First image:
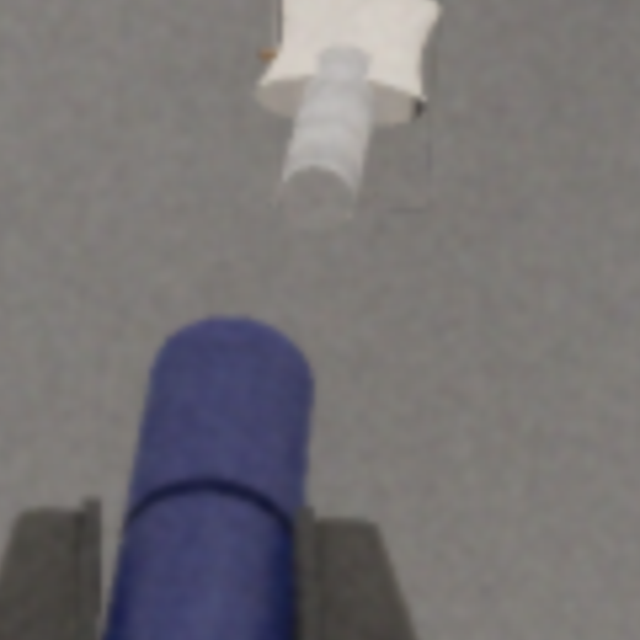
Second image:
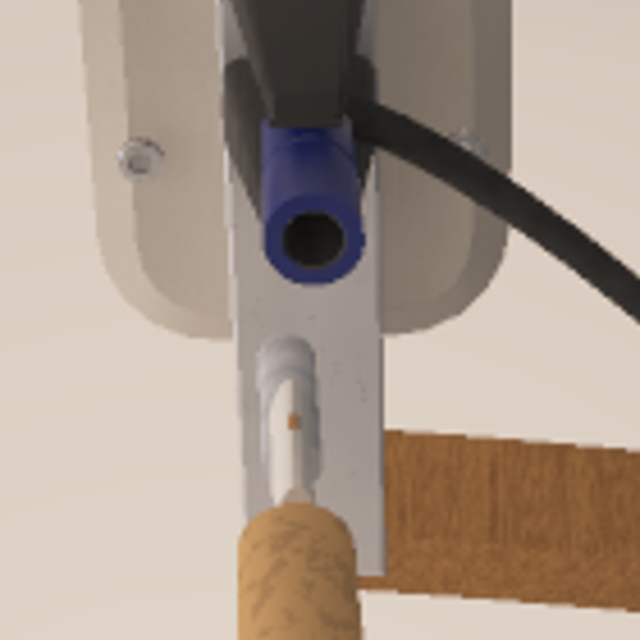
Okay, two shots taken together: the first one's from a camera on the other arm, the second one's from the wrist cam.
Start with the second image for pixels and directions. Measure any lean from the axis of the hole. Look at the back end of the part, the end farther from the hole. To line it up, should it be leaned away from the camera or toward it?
Toward it

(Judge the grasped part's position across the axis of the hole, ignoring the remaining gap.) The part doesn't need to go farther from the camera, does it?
No, it doesn't.

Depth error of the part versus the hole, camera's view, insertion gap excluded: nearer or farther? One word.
farther
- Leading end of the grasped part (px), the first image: (316, 199)
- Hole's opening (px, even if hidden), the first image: (231, 386)
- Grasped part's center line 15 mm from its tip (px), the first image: (347, 66)
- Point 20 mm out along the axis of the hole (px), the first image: (259, 168)
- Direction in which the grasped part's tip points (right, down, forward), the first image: [-0.16, 0.65, -0.74]
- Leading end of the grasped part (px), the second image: (286, 356)
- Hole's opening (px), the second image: (313, 240)
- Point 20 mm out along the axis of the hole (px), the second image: (321, 357)
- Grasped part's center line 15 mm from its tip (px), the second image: (292, 475)
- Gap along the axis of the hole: 13.4 mm
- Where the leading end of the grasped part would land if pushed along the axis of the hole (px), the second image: (284, 279)
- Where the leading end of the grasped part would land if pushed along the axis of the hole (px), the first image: (303, 350)
